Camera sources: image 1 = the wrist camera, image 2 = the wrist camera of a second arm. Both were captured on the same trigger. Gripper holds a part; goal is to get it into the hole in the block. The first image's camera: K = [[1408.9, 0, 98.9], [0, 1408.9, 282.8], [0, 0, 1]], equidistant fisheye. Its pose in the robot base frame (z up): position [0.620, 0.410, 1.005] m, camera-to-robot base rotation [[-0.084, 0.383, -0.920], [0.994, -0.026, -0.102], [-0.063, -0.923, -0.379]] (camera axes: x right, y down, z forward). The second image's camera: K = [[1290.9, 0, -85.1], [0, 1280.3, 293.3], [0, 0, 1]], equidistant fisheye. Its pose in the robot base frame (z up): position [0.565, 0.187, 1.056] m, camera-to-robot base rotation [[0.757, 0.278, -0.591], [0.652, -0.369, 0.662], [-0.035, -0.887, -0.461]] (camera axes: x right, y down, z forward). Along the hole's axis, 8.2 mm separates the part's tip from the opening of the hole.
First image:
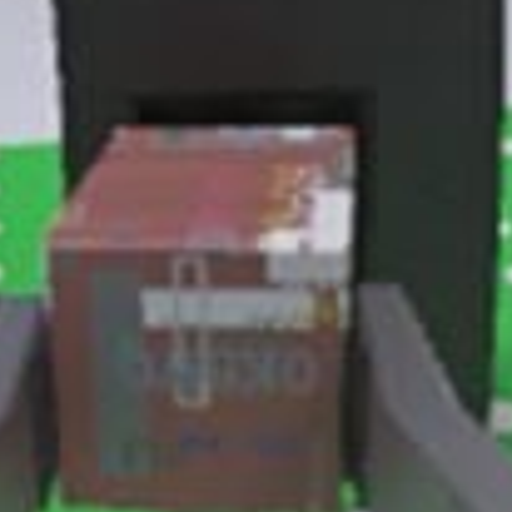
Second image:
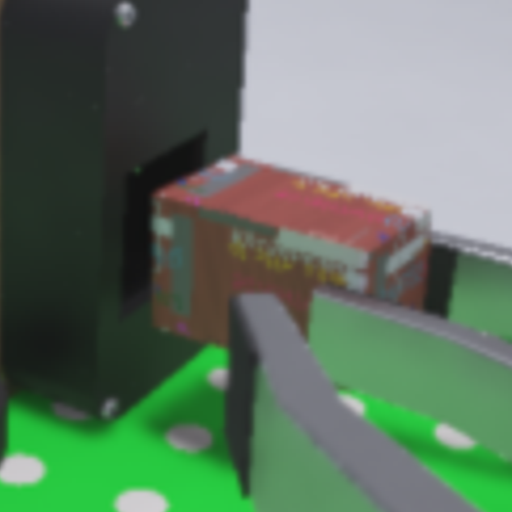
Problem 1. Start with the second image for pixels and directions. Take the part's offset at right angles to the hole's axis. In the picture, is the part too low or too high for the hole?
It's too low in the picture.

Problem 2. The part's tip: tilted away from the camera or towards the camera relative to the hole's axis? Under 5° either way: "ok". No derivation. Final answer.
away

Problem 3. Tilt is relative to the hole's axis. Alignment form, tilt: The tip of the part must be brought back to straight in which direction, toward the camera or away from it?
The tip must be brought back 6° toward the camera.

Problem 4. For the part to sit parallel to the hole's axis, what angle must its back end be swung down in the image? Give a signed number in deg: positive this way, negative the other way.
0

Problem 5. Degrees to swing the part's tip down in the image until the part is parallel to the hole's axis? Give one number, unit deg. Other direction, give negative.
0

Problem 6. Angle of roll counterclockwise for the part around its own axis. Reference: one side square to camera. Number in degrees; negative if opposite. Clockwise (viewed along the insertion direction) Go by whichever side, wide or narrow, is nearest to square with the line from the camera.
27
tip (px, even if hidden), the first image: [238, 237]
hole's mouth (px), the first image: [251, 212]
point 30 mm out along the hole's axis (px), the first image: [255, 298]
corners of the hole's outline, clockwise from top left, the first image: [134, 108], [361, 101], [361, 310], [146, 316]
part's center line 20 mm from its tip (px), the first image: [223, 288]
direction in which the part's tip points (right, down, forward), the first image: [0.18, -0.33, 0.93]
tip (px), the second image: [192, 238]
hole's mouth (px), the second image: [164, 223]
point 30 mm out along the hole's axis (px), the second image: [287, 259]
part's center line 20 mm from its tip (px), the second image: [272, 261]
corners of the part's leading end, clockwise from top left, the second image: [153, 195], [230, 158], [227, 277], [152, 321]
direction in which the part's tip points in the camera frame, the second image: [-0.69, -0.26, 0.67]
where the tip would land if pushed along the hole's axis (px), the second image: [159, 228]
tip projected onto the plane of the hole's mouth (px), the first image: [237, 216]

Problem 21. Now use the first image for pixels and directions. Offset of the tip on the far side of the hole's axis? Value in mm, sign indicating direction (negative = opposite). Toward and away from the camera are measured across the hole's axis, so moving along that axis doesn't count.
1

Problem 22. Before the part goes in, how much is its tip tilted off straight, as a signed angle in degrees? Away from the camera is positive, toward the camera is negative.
+3°

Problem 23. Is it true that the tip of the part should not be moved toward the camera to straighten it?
No
